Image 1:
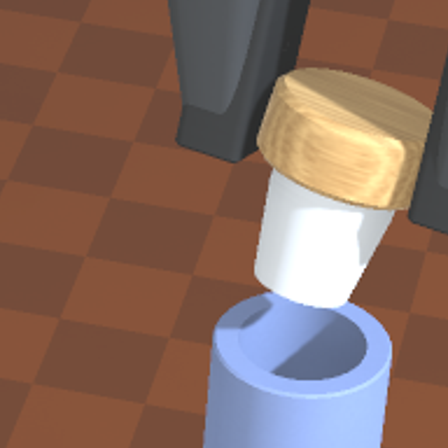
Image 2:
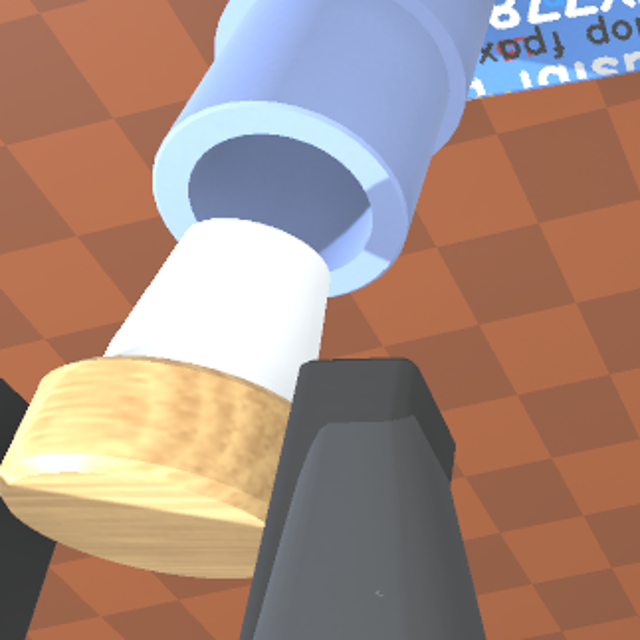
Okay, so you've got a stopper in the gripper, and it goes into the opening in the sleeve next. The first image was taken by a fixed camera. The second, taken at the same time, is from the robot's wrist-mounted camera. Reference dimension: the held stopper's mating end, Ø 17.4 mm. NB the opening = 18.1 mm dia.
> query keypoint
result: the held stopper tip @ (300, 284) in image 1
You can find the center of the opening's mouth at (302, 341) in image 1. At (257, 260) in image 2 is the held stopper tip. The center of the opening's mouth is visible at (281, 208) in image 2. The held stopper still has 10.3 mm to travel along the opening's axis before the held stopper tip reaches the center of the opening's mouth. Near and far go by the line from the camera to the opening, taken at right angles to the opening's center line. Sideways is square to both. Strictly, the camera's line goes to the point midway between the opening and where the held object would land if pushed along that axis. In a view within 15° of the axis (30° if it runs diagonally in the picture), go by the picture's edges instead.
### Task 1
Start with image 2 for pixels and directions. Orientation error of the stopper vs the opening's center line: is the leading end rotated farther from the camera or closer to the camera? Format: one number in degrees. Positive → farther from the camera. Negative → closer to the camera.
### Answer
-18

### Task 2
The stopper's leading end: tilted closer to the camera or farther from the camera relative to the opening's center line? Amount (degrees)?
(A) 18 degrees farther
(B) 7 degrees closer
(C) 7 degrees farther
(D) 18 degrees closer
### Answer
D

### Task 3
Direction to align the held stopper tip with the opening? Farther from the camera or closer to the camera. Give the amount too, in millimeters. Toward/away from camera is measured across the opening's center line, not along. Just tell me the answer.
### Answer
farther, 1 mm

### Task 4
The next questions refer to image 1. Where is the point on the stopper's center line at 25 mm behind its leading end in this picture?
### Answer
(358, 120)

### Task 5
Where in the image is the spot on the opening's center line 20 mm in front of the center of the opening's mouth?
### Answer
(315, 223)

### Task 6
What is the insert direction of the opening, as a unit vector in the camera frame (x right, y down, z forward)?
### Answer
[-0.04, 0.80, 0.60]

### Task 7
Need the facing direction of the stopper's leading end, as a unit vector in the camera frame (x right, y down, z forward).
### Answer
[-0.28, 0.87, 0.41]

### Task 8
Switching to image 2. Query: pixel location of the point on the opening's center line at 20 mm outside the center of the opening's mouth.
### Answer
(222, 337)

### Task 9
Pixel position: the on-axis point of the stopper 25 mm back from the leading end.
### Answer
(163, 502)

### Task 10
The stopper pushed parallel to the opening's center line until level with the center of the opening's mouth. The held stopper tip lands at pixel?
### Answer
(286, 199)

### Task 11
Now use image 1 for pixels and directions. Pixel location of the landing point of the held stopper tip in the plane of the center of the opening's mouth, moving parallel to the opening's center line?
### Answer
(294, 344)

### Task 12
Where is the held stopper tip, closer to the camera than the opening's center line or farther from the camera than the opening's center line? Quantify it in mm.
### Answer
closer, 1 mm

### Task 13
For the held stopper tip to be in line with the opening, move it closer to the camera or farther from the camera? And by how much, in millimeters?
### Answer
farther, 1 mm
